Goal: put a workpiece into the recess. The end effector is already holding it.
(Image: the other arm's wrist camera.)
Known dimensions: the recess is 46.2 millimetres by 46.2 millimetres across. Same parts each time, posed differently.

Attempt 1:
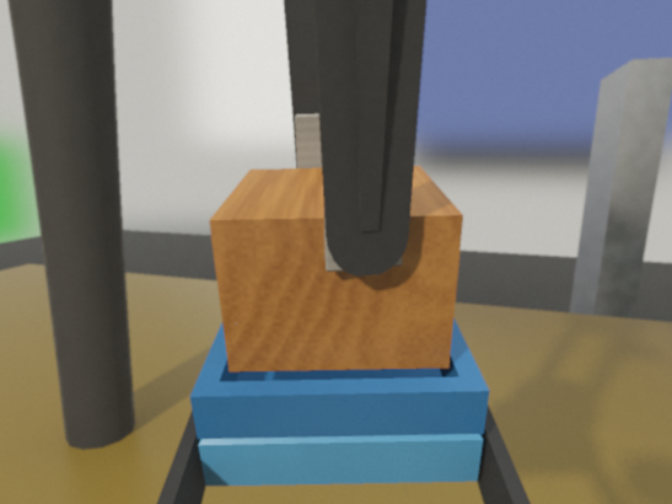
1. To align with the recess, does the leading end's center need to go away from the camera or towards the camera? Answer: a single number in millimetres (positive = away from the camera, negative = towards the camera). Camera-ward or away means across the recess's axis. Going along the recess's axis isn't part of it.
-1.2
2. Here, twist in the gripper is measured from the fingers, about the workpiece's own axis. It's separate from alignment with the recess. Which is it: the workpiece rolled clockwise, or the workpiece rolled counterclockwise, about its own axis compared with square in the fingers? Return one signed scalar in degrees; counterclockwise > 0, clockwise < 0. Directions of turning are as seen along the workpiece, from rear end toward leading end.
-9.3
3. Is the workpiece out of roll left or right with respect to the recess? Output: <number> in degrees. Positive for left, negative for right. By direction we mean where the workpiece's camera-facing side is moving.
0.0
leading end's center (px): (337, 316)
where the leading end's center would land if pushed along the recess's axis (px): (337, 317)

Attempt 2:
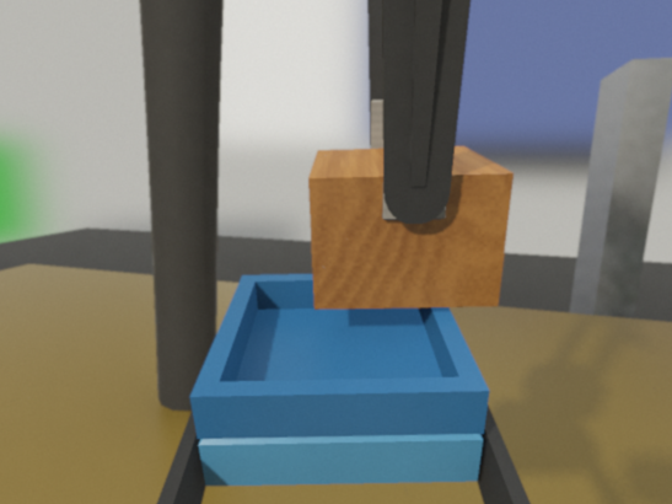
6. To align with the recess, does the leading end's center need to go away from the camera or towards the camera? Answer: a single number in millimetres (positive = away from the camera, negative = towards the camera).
-23.8
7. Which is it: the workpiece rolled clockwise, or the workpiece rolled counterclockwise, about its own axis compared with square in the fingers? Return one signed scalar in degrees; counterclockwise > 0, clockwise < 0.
0.1
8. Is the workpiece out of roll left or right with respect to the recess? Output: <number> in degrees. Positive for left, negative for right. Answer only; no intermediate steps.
0.9
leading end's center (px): (395, 273)
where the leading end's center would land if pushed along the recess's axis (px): (395, 279)

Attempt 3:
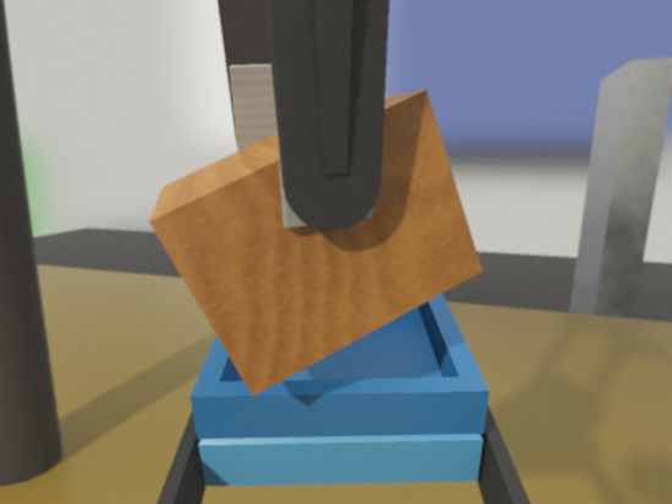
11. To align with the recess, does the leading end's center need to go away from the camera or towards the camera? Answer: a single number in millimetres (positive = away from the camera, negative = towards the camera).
10.2
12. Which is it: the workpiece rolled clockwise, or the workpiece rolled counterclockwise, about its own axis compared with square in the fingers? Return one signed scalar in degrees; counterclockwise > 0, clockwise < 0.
1.2
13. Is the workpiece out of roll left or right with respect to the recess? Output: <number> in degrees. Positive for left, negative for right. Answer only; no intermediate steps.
-18.0
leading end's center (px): (334, 290)
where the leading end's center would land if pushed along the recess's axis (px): (335, 343)

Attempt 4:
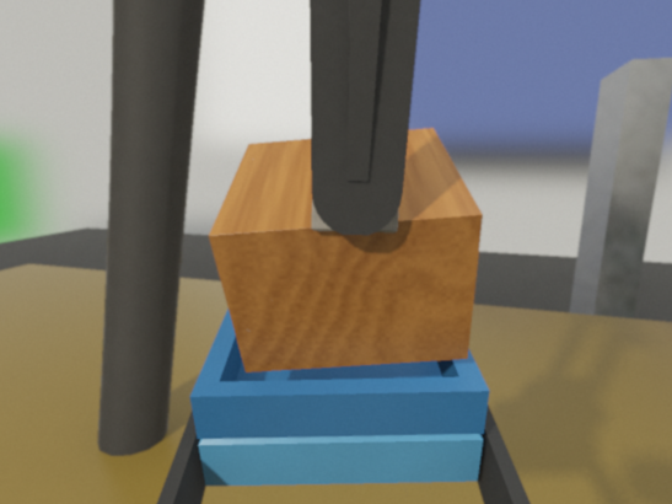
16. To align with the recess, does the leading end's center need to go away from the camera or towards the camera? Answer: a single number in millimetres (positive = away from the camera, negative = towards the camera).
-0.5
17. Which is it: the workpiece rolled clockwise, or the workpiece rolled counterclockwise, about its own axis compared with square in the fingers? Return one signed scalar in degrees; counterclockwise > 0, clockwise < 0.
-1.8
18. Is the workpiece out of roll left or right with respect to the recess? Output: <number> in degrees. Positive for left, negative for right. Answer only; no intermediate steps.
0.6
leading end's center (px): (351, 298)
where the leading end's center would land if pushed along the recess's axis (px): (351, 318)

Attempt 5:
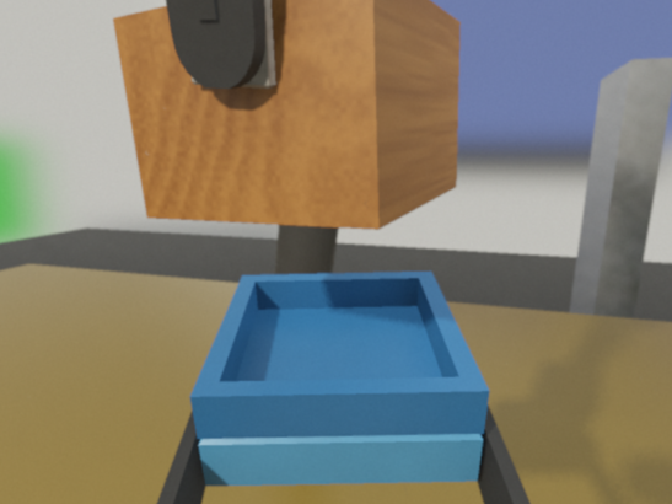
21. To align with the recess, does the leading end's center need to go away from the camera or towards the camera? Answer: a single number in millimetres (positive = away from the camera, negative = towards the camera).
9.3
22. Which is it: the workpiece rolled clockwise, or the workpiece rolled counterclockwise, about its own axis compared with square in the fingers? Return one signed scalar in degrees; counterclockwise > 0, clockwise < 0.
0.5
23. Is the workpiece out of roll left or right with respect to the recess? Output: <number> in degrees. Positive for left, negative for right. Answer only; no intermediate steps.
27.1
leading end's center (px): (316, 201)
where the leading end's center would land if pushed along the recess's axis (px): (321, 341)

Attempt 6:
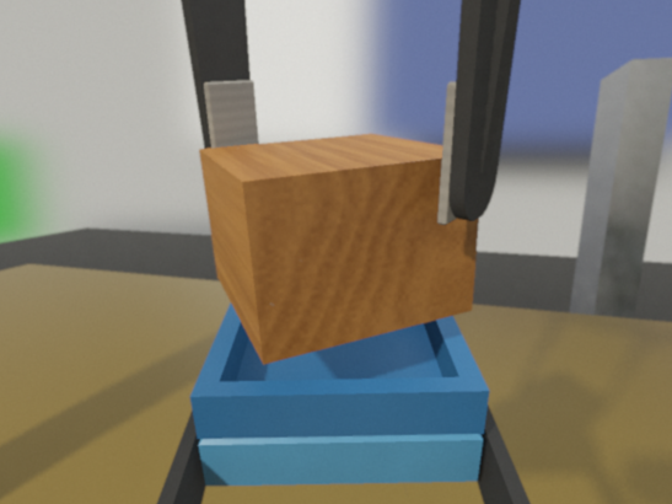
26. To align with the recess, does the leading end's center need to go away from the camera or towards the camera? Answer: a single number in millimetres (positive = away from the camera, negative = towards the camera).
2.3
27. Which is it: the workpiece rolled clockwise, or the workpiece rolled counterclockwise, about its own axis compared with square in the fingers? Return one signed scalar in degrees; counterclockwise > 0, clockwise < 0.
-28.3
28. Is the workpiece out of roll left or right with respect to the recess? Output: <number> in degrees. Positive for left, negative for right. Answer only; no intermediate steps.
-22.9
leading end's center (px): (331, 292)
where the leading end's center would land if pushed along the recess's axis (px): (332, 324)

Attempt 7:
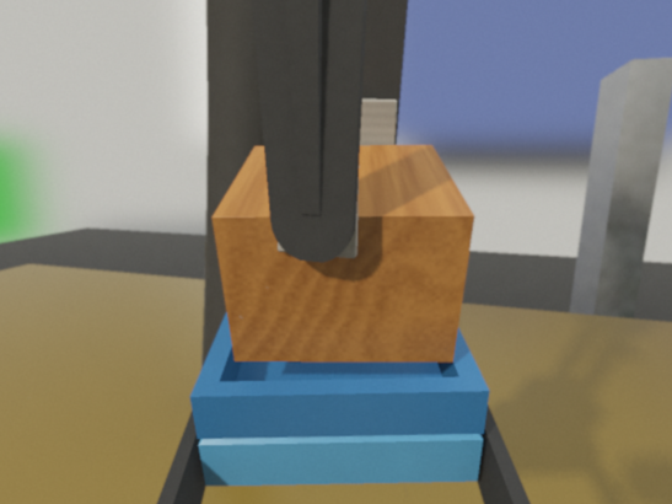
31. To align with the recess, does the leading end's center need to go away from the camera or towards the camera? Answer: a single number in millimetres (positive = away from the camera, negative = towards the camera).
-2.3
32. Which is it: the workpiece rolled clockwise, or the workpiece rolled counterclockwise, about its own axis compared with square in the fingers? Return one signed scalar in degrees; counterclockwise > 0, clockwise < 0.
12.3
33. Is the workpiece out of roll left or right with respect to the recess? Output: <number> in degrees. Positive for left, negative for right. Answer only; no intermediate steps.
1.4
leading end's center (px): (343, 301)
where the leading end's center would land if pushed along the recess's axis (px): (343, 315)

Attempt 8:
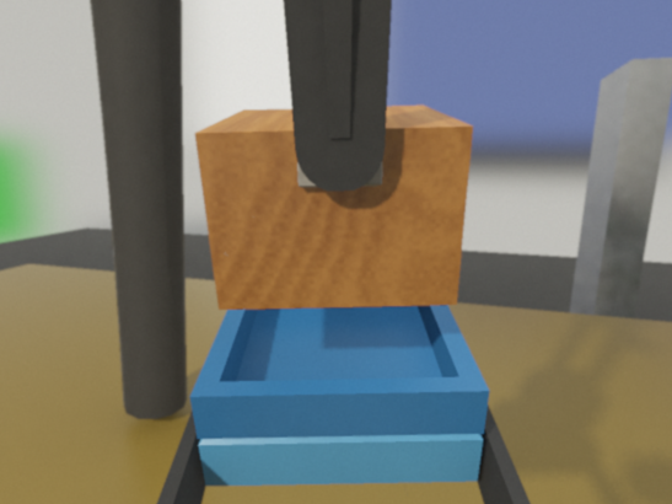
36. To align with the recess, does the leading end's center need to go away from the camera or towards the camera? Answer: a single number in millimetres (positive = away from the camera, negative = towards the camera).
0.0
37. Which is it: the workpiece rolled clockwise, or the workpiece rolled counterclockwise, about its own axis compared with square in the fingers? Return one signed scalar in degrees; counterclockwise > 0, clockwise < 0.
0.0
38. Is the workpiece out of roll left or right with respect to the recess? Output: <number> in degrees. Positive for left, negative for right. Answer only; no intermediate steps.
0.0
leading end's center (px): (336, 262)
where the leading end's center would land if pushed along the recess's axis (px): (337, 320)
